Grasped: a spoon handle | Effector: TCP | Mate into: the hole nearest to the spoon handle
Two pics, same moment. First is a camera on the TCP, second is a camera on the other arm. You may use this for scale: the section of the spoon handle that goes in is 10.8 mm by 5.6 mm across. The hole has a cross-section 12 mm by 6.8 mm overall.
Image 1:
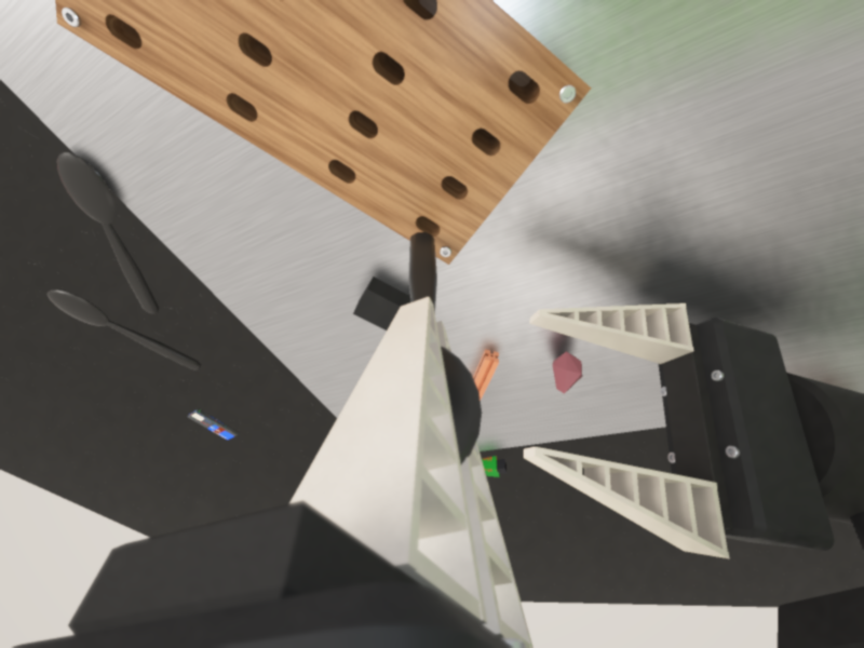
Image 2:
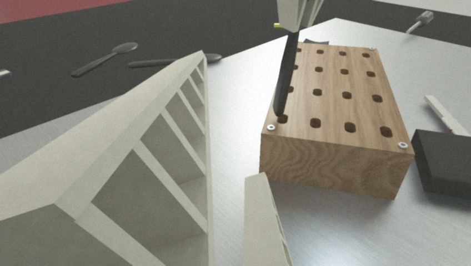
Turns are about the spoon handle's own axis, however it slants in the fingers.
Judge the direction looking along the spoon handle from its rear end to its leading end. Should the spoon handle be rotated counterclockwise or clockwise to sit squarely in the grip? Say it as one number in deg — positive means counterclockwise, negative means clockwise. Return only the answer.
25.0

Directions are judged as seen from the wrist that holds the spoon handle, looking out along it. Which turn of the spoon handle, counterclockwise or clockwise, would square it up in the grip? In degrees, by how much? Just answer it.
counterclockwise, 25.0°

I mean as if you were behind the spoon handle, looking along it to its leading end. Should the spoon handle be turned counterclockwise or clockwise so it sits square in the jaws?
counterclockwise

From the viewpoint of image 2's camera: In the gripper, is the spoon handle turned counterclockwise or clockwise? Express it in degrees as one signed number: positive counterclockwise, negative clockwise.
-25.0
